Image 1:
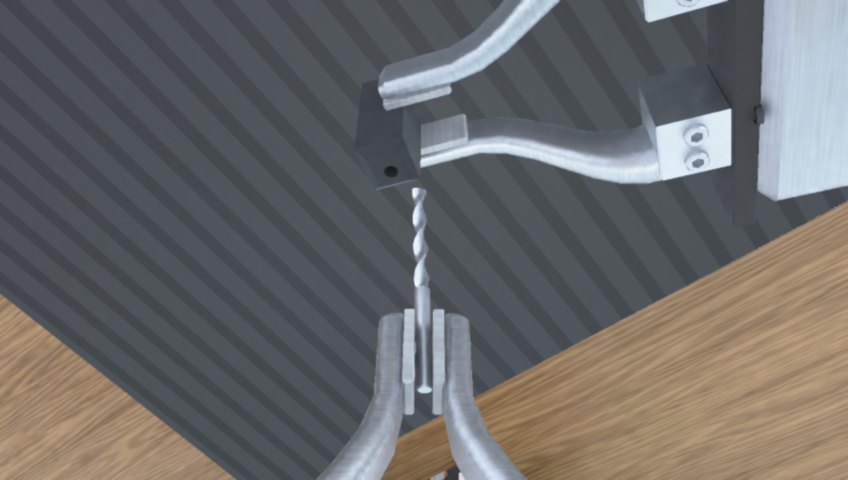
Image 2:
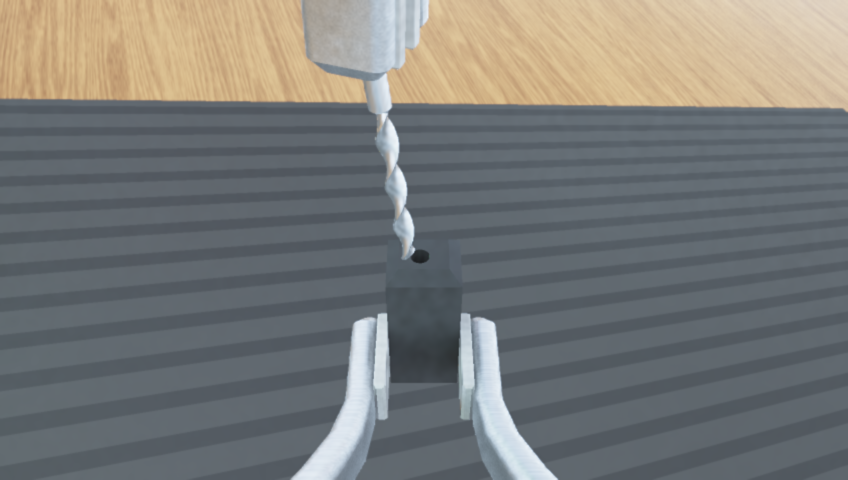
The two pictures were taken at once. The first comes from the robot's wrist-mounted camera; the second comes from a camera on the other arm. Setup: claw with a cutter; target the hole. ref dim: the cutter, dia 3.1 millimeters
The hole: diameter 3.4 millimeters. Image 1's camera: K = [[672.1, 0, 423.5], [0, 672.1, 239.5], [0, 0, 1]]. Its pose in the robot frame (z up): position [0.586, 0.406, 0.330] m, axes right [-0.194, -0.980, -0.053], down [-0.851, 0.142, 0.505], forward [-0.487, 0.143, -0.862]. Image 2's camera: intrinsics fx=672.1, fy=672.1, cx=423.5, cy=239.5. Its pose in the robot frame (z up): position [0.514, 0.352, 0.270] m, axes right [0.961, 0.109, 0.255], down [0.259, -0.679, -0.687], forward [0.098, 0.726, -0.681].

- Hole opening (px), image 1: (391, 171)
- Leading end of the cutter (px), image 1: (419, 190)
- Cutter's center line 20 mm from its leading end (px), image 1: (421, 262)
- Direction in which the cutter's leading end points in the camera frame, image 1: [-0.03, -0.79, 0.62]
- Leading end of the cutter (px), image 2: (408, 253)
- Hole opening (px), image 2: (420, 256)
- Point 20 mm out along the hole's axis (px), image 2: (419, 161)
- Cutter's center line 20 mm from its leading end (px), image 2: (388, 149)
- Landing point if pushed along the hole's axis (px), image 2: (408, 282)
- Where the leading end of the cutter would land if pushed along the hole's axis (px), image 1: (419, 171)

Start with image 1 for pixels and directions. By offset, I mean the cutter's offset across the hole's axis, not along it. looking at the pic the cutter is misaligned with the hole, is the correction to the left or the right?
to the left

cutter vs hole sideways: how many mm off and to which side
6.5 mm, right

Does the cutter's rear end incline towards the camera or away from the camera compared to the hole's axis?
Away

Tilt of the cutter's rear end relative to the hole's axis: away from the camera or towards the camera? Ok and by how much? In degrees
7° away

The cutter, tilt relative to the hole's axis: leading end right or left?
Left
